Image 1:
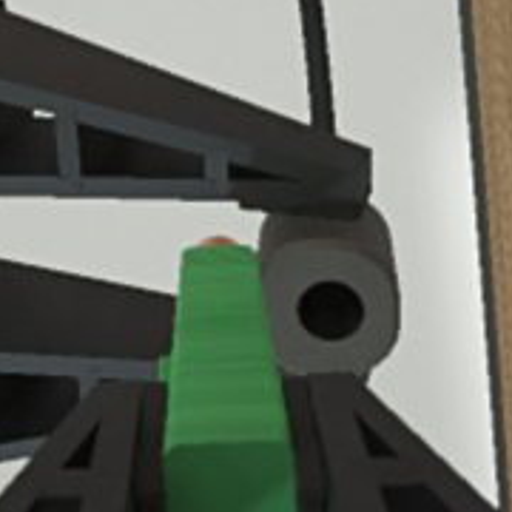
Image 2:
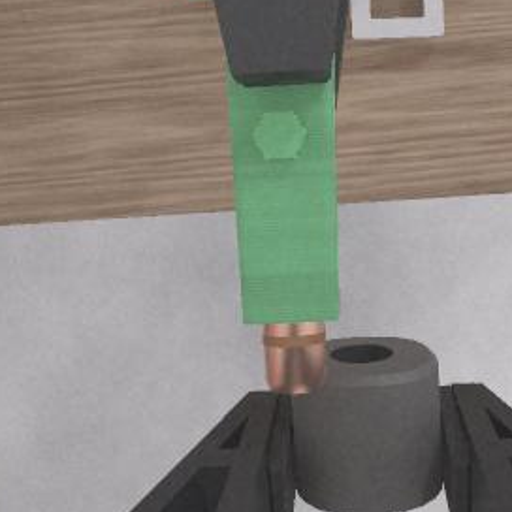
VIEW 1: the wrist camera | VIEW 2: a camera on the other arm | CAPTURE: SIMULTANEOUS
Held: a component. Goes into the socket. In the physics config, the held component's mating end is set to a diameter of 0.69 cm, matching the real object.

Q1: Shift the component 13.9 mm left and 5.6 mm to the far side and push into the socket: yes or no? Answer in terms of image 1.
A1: No. That move goes the wrong way. Swing the component's rear end 6.7° left, pivoting on its tip. Shift the component 13.9 mm right and 5.6 mm to the far side. Then push it straight in.
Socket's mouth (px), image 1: (330, 311)
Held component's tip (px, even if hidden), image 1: (218, 257)
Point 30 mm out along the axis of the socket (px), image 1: (333, 472)
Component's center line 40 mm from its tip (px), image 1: (229, 469)
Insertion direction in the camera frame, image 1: [0.14, -0.26, 0.96]
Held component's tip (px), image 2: (296, 387)
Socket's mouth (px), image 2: (361, 353)
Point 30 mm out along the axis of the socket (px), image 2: (350, 118)
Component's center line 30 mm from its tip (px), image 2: (284, 115)
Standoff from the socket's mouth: 0.5 mm
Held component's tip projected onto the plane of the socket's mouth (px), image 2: (296, 392)
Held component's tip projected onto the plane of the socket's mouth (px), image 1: (218, 255)

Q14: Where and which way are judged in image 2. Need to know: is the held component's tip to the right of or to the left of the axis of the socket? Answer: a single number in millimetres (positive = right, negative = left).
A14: -7.8
